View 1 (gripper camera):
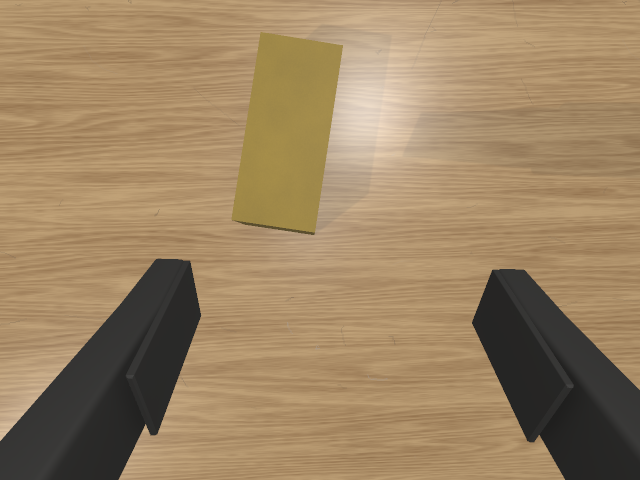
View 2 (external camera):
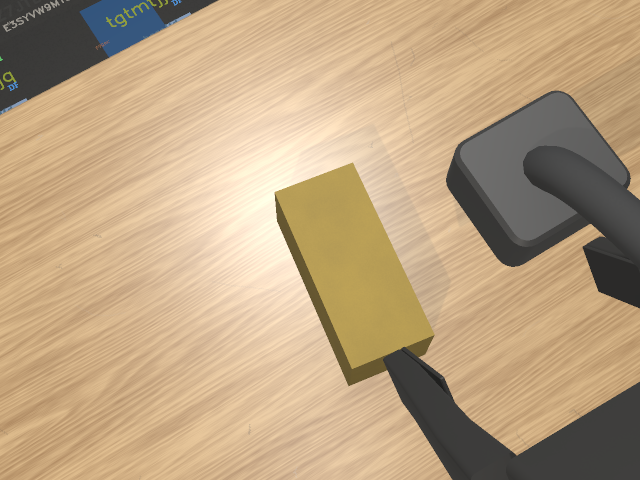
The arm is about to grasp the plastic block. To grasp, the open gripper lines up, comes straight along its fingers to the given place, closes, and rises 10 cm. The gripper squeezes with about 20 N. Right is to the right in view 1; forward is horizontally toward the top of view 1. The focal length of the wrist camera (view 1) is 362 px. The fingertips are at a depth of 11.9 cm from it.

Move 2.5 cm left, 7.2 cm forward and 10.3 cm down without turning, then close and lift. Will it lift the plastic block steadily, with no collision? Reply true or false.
true

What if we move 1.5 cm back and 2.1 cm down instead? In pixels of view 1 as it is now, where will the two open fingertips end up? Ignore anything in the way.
[214, 322] and [456, 328]

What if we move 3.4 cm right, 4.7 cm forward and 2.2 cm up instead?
[297, 125] and [636, 138]
